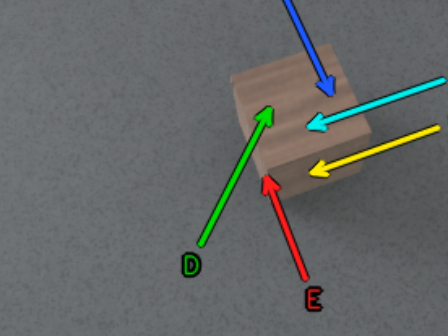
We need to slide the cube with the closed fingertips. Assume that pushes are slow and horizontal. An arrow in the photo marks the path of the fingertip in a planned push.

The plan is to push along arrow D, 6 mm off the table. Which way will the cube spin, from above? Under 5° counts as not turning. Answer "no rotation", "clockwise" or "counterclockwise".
clockwise
